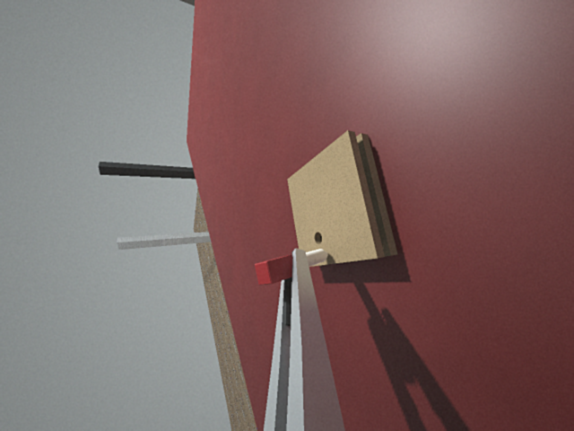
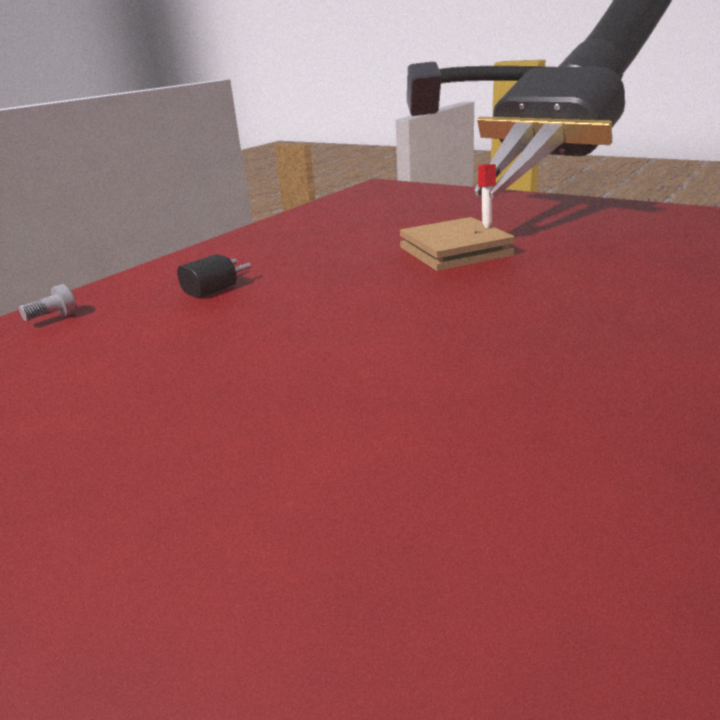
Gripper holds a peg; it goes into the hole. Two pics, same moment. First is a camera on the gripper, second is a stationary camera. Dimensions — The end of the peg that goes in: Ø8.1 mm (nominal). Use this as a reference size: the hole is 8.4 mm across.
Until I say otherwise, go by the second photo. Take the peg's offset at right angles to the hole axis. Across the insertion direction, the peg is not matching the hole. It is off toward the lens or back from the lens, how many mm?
Back from the lens, 10.8 mm.
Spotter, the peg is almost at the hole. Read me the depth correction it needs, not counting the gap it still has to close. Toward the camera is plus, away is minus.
+10.8 mm
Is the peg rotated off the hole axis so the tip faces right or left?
right
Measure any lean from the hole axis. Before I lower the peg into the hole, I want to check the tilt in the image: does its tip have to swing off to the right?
No
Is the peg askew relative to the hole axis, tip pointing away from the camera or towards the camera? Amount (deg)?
towards, 14°
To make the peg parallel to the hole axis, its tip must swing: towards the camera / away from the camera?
away
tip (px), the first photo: x=326, y=254
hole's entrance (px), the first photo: x=318, y=238
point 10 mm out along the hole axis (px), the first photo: x=305, y=239
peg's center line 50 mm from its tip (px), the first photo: x=264, y=273
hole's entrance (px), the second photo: x=479, y=232
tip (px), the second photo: x=487, y=227
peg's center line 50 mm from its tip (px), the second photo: x=487, y=166
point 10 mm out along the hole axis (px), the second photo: x=479, y=220
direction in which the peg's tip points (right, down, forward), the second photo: [0.05, 0.97, 0.23]
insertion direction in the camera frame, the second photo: [0.07, 0.88, 0.47]
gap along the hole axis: 0.5 mm
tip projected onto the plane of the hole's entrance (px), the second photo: x=487, y=228
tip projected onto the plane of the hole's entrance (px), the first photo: x=326, y=253
